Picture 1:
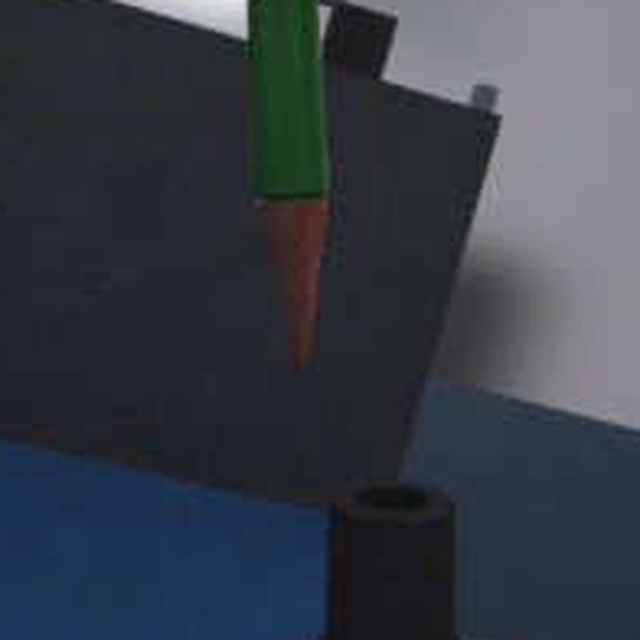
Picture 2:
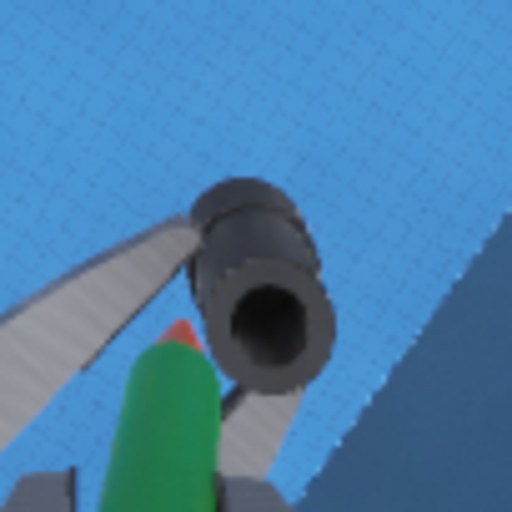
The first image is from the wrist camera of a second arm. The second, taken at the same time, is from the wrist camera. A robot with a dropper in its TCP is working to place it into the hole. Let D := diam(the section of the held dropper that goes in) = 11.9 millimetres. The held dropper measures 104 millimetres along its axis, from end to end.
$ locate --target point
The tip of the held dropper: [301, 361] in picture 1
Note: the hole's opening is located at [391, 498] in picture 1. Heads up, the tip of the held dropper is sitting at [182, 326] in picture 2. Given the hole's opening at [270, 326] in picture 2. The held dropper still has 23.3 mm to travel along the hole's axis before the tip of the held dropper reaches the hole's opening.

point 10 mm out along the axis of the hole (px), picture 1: [393, 438]
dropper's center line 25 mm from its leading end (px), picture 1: [293, 212]
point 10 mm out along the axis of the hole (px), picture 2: [276, 348]
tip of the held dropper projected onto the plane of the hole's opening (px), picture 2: [176, 278]
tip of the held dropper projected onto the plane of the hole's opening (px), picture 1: [296, 505]
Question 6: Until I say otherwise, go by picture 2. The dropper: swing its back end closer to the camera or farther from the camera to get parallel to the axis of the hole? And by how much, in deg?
3° farther
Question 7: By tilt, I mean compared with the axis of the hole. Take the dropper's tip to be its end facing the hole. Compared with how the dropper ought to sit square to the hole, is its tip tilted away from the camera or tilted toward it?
Away from the camera
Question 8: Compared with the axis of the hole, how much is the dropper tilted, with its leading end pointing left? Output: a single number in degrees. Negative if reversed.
-4
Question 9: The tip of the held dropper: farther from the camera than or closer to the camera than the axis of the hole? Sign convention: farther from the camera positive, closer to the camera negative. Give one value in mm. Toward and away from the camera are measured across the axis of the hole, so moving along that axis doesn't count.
-10.4
